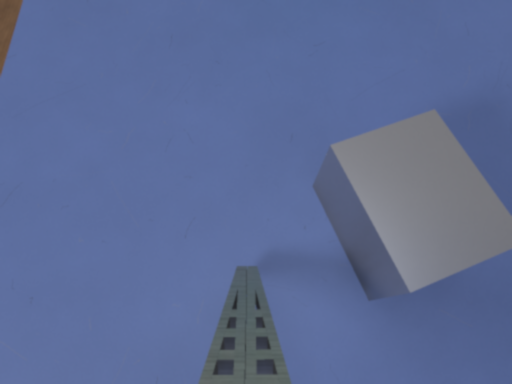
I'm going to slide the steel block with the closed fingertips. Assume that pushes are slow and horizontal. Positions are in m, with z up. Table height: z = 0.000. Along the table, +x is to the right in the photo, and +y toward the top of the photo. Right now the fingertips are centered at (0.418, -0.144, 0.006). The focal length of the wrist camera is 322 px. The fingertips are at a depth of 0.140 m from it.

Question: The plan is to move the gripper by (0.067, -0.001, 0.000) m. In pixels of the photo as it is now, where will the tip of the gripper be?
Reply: (400, 274)

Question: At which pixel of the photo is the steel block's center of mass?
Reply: (400, 208)

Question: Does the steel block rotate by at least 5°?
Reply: Yes.
